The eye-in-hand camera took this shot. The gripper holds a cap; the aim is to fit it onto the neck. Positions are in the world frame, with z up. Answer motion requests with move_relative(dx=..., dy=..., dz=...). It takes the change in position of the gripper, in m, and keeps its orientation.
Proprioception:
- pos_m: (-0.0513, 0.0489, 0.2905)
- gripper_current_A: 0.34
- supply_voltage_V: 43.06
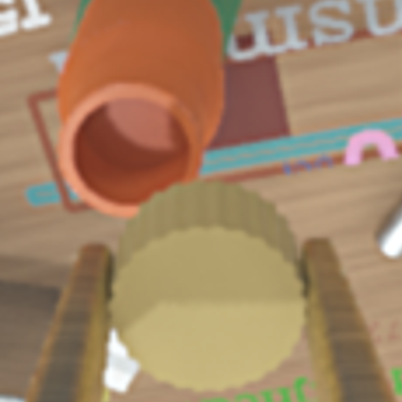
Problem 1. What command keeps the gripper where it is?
move_relative(dx=0.0000, dy=0.0000, dz=0.0000)
